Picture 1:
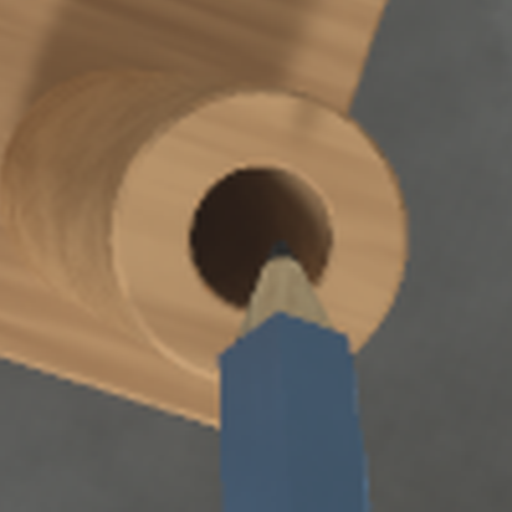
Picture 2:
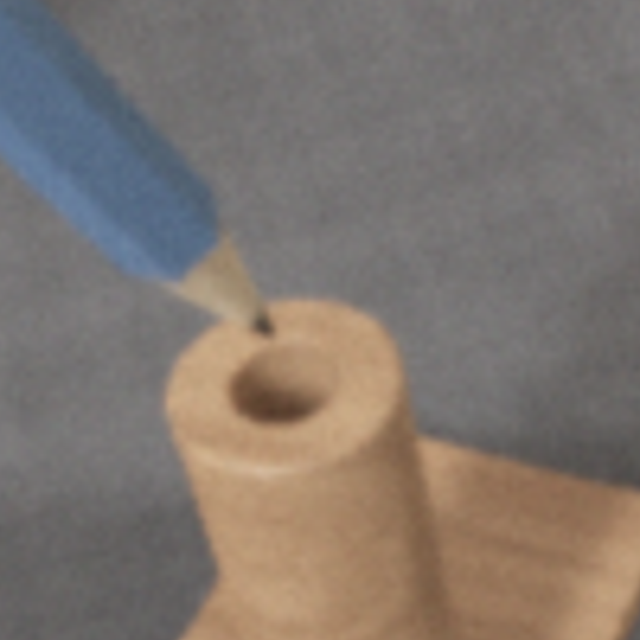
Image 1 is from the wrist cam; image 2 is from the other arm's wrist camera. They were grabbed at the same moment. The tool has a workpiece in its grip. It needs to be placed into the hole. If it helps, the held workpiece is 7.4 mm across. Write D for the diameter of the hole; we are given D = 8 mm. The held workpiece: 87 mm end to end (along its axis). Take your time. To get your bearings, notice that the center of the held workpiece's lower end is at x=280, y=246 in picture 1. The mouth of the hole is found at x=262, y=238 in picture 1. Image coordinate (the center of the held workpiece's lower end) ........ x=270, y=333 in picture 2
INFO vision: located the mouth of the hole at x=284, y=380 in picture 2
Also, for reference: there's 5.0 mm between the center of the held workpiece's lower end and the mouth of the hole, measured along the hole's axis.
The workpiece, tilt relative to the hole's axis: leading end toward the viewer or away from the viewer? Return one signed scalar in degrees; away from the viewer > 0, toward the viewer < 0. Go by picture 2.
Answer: 16
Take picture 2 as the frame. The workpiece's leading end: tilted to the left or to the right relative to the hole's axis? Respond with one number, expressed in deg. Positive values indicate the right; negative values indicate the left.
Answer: 15
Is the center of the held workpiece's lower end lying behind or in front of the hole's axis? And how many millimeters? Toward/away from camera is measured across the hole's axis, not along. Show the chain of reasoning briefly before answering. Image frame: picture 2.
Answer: Picture 2: leading end at x=270, y=333, hole at x=284, y=380
Picture 1: leading end at x=280, y=246, hole at x=262, y=238
Let g be the gap along the axis, d the offset away from picture 2's camera, and s the offset to the right in picture 2
s ≈ 0.0 mm
In picture 2 it looks 3.4 mm out along the axis: 0.69 g + 0.72 d = 3.4
In picture 1 it looks 1.1 mm out along the axis: 0.21 g - 0.6 d + 0.77 s = 1.1
Solving: g = 5.0 mm, d = -0.1 mm
=> 0.1 mm in front
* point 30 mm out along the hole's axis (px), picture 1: x=390, y=281
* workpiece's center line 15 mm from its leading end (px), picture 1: x=288, y=367
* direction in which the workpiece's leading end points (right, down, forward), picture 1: [-0.04, -0.43, 0.90]
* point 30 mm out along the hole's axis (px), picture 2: x=192, y=48
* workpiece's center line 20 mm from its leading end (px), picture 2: x=143, y=205
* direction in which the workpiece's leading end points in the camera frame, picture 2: [0.21, 0.37, 0.91]
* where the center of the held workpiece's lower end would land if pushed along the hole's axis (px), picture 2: x=284, y=382
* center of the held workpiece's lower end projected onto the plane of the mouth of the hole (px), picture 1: x=262, y=240
